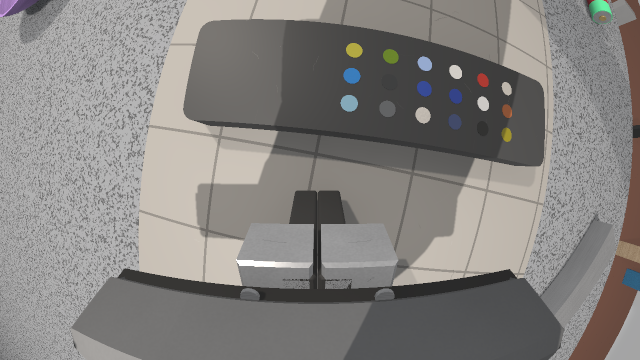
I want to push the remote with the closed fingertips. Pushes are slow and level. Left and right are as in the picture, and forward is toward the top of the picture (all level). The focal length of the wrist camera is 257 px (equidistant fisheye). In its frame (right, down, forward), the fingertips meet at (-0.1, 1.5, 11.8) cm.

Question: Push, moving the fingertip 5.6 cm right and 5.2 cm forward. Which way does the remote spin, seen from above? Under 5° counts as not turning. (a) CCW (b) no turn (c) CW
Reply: a
